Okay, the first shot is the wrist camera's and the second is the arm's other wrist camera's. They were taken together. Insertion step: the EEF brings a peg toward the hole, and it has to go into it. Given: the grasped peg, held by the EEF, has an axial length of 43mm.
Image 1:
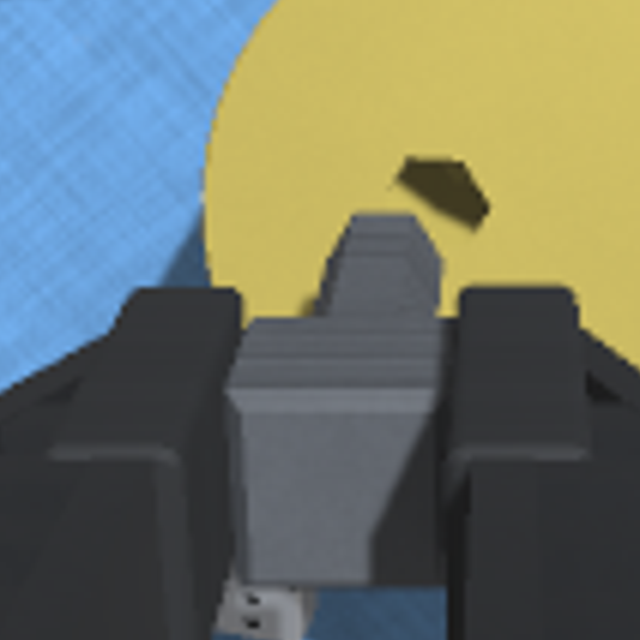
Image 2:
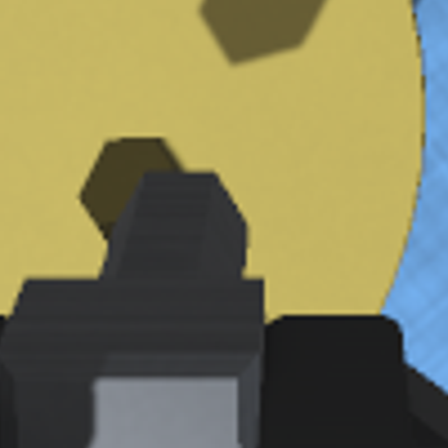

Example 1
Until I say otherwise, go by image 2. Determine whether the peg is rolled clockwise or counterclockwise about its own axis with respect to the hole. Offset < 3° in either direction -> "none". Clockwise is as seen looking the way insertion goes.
none
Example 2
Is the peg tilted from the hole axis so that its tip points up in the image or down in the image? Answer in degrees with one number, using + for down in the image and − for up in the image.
-8
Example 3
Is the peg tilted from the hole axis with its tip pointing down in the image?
no
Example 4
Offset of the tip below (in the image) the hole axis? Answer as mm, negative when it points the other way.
+0.5
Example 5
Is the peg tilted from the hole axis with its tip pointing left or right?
right
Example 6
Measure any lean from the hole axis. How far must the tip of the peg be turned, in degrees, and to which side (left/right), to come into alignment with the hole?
14 degrees, left
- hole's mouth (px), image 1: [436, 203]
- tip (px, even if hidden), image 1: [385, 258]
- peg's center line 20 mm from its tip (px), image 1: [367, 351]
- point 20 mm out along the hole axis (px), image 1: [361, 314]
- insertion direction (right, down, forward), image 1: [0.24, -0.51, 0.82]
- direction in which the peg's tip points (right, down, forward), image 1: [0.00, -0.40, 0.91]
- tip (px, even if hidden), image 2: [182, 224]
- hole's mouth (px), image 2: [141, 193]
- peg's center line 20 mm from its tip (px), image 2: [162, 323]
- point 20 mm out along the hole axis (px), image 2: [194, 236]
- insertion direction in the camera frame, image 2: [-0.24, -0.26, 0.93]
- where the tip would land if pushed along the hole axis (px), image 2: [152, 200]
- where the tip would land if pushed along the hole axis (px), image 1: [427, 196]
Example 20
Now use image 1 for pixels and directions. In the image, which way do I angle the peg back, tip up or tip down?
Tip up
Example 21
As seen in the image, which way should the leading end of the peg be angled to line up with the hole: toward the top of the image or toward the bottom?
top
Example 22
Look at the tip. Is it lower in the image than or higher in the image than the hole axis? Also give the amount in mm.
0.5 mm higher
